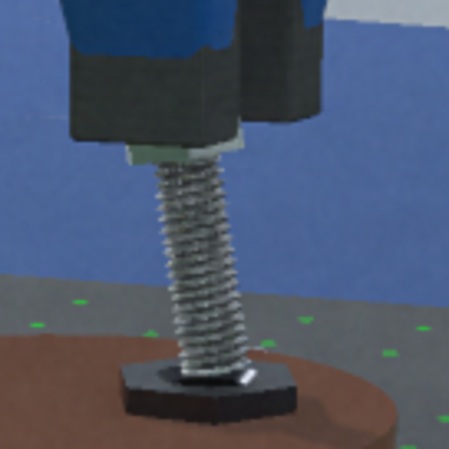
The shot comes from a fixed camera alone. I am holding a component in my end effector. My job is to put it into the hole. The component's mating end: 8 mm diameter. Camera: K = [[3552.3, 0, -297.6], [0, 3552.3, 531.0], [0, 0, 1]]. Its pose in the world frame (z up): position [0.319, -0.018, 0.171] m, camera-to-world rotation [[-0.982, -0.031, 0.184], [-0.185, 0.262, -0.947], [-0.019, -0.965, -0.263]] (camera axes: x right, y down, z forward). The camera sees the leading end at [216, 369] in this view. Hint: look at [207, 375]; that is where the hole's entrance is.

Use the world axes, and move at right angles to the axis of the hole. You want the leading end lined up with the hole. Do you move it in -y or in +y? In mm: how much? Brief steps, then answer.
Move right ≈ -1.0 mm, along [-1.00, -0.05, 0.00]
Move away from the camera ≈ 0.5 mm, along [0.05, -1.00, 0.00]
y: -1.0 × -0.05 + 0.5 × -1.0 = -0.4 mm
Answer: -y, 0.4 mm
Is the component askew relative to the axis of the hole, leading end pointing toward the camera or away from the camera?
Toward
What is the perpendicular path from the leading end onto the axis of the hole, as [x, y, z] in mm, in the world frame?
[1.0, -0.4, 0.0]
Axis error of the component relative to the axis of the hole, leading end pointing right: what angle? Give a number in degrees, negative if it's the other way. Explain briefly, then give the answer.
Leading end at [216, 369]
20 mm back along its center line: [191, 193]
If it were straight, that would be at [219, 193]
The difference has a component of 28.6 px left
At about 9.1 px/mm, that's 28.6 / 9.1 = 3.1 mm
Its top leans asin(3.1 / 20) = 9° that way, so its leading end points right
Answer: +9
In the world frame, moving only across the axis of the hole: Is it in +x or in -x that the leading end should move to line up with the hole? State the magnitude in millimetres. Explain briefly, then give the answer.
Move right ≈ -1.0 mm, along [-1.00, -0.05, 0.00]
Move away from the camera ≈ 0.5 mm, along [0.05, -1.00, 0.00]
x: -1.0 × -1.0 + 0.5 × 0.05 = 1.0 mm
Answer: +x, 1.0 mm
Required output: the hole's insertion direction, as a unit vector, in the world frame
[0.00, 0.00, -1.00]
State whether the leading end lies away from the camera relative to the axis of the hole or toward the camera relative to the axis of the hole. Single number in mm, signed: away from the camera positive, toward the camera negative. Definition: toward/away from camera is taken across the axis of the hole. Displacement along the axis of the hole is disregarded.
-0.5
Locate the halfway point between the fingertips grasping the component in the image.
[197, 127]
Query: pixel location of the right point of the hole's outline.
[248, 375]
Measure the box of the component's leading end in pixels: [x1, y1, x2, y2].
[182, 362, 250, 376]
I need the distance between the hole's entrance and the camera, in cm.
40.4 cm
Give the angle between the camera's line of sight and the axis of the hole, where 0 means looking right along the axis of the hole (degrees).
77°
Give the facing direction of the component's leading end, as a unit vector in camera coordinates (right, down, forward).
[0.16, 0.97, 0.17]
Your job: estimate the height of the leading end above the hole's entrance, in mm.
0.8 mm
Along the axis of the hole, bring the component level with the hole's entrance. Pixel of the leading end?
[216, 376]
